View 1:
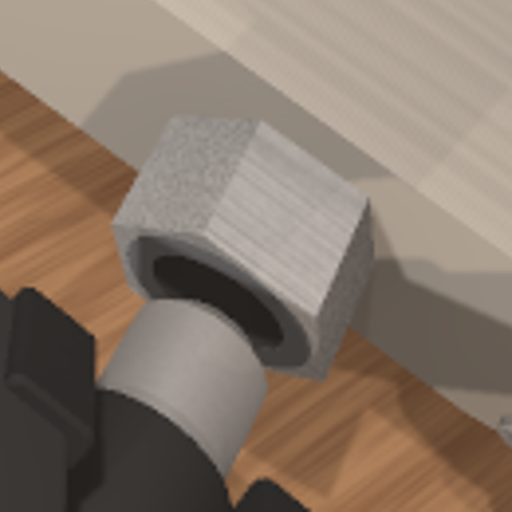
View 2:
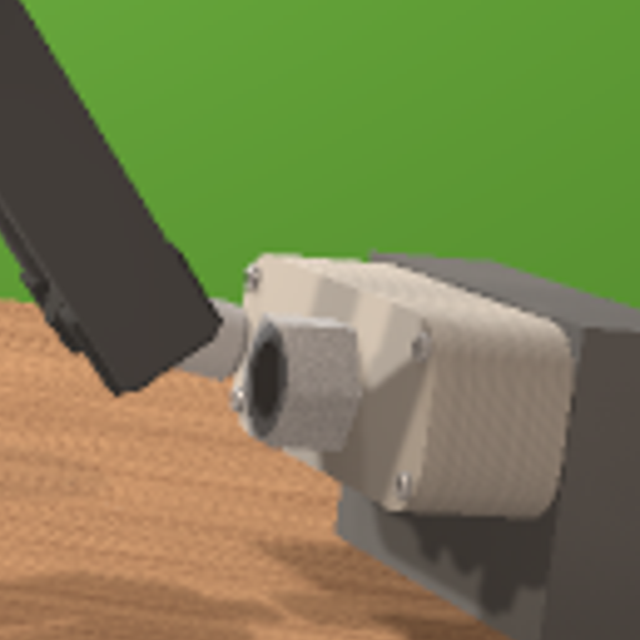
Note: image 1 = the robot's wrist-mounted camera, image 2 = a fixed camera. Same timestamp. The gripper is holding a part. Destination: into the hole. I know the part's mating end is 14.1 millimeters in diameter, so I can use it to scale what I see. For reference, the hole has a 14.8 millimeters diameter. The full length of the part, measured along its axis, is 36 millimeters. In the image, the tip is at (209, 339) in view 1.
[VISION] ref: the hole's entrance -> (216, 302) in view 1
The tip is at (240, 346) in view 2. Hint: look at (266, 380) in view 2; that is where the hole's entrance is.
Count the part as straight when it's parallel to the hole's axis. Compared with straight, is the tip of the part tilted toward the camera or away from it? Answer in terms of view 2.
The tip is tilted 3° toward the camera.

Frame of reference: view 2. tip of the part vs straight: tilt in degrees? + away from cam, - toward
-3°

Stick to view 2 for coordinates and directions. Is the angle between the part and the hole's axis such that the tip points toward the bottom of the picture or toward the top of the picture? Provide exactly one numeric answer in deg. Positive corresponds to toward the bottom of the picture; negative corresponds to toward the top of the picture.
+11

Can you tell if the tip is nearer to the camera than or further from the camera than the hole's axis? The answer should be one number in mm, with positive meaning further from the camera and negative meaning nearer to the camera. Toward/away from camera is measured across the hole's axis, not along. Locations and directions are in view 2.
-0.4
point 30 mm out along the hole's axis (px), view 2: (110, 369)
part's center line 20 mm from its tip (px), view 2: (138, 317)
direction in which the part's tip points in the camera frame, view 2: [0.92, 0.23, 0.32]
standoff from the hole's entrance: 5.7 mm
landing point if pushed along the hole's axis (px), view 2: (269, 348)
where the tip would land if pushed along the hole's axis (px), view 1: (234, 287)

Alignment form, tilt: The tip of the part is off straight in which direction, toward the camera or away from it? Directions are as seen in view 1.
The tip is off straight by 12° away from the camera.
